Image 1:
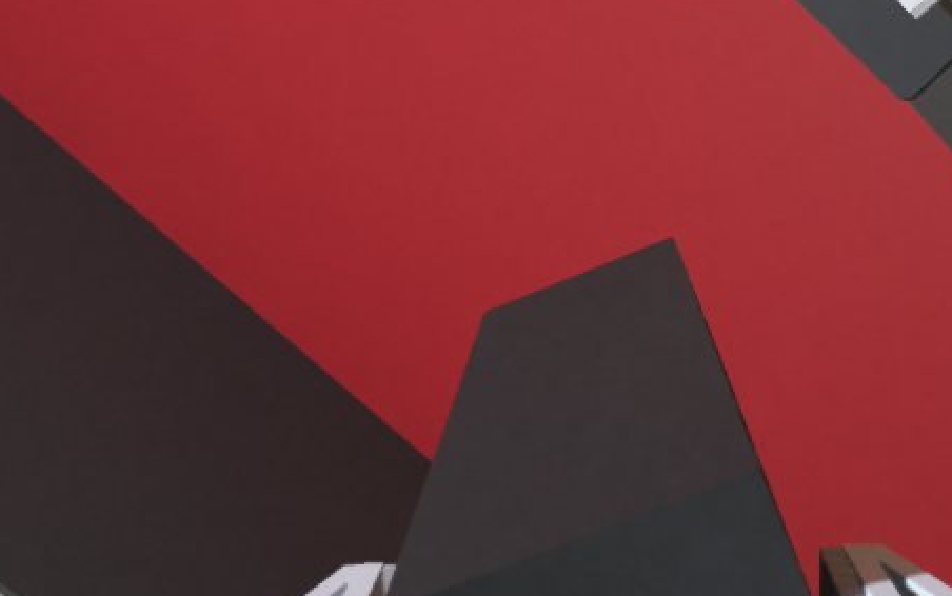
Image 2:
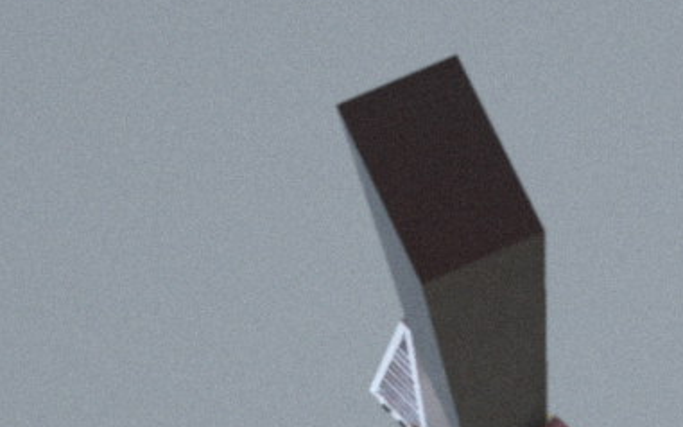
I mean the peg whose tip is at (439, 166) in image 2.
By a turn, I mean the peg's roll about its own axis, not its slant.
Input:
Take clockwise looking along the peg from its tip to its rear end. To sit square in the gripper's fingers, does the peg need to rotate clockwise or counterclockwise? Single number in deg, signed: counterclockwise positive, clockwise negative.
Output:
20
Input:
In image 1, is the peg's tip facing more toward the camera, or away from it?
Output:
away
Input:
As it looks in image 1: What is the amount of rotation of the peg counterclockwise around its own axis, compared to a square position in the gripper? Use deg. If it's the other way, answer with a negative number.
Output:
20
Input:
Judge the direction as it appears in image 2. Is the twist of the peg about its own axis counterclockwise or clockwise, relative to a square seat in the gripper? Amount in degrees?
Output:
20 degrees clockwise
